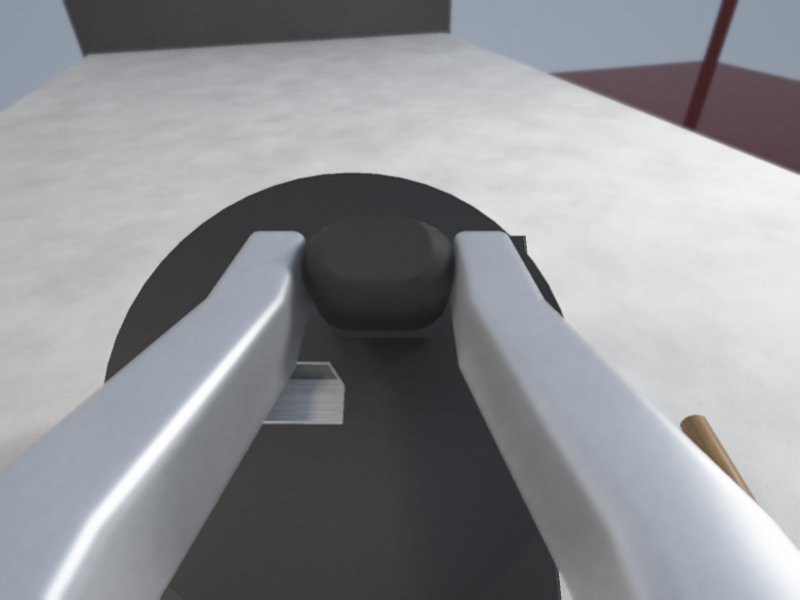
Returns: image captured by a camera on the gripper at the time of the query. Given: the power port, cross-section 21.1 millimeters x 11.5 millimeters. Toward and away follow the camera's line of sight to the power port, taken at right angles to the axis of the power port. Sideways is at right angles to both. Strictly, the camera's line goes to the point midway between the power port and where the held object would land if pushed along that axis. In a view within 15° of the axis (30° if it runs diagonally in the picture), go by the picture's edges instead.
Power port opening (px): (289, 391)
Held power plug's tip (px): (383, 313)
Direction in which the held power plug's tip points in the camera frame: [0.00, 0.33, 0.94]
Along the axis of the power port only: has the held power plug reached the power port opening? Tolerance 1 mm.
Yes
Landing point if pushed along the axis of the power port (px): (383, 314)
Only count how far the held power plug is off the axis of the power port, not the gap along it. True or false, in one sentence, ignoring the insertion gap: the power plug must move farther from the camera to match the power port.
False, it must not move farther from the camera.
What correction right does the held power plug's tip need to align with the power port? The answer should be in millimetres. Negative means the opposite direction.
-24
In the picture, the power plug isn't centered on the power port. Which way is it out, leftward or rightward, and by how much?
Rightward, 24 mm
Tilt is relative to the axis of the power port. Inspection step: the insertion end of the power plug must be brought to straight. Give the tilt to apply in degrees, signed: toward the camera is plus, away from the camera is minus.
3.9°
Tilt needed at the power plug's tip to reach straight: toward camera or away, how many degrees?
Toward, 3.9°
